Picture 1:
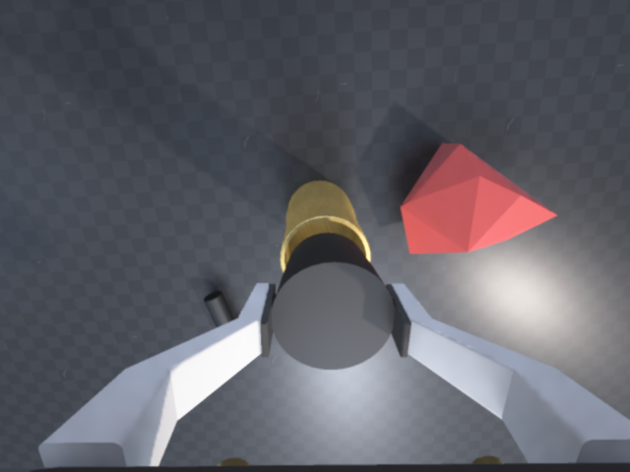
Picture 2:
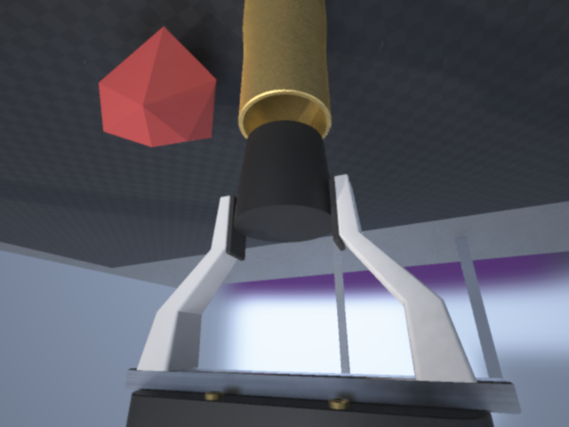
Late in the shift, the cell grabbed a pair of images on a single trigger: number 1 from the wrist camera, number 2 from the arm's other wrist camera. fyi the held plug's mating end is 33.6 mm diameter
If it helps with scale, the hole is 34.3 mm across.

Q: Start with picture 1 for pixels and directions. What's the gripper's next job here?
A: It's lined up and straight, so guide it straight in.
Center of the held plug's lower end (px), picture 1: [326, 270]
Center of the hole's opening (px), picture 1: [325, 260]
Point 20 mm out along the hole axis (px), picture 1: [328, 281]
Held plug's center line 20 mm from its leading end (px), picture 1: [330, 295]
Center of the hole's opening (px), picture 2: [284, 126]
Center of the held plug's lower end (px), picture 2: [284, 146]
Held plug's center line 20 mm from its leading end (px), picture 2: [284, 191]
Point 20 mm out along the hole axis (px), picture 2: [284, 168]
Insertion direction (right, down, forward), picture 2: [0.00, -0.92, 0.40]
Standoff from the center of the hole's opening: 10.1 mm
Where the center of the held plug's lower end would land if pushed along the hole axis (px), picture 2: [284, 126]
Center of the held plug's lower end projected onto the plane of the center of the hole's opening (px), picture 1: [325, 260]
